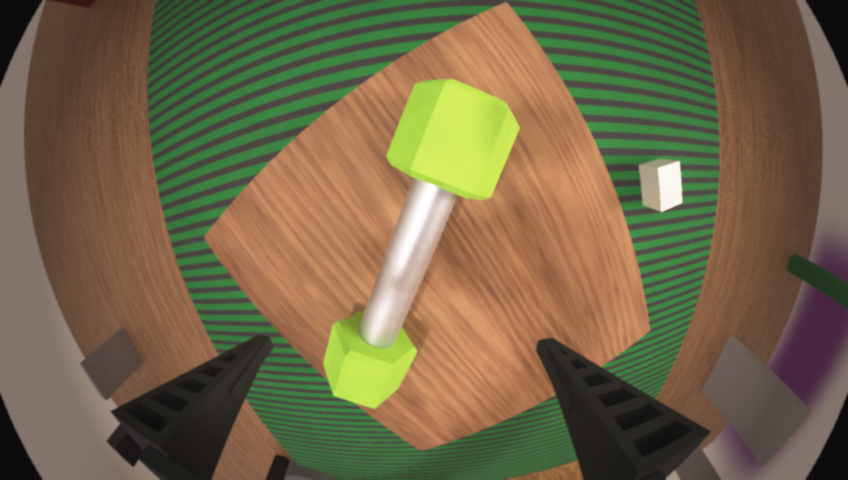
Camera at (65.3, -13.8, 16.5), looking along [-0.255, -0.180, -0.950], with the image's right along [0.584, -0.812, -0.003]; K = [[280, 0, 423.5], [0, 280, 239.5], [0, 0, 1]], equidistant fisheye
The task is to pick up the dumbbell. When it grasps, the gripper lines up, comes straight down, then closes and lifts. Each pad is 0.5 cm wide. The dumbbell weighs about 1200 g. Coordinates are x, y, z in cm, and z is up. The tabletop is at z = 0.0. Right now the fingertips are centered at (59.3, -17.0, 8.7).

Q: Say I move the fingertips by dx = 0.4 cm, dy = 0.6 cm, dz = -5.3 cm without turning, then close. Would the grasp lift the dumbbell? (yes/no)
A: no
